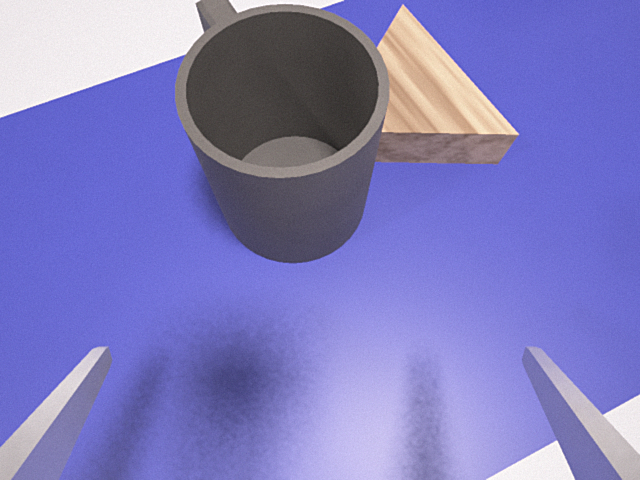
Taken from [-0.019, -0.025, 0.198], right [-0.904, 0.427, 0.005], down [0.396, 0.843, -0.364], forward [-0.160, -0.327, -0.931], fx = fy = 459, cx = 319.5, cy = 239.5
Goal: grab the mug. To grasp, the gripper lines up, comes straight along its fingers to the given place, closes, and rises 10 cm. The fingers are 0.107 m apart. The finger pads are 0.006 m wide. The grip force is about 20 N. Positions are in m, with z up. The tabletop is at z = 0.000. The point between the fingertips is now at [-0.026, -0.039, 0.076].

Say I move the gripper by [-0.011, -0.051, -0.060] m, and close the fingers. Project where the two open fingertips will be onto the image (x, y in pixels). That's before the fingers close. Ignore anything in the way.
[163, 249] and [417, 249]

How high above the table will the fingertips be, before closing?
0.016 m

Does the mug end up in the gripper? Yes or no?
No

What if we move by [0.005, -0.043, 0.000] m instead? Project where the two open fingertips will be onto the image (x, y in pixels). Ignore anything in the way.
[51, 222] and [423, 222]

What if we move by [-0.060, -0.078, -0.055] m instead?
[245, 149] and [484, 150]

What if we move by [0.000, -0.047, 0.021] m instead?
[22, 167] and [451, 168]
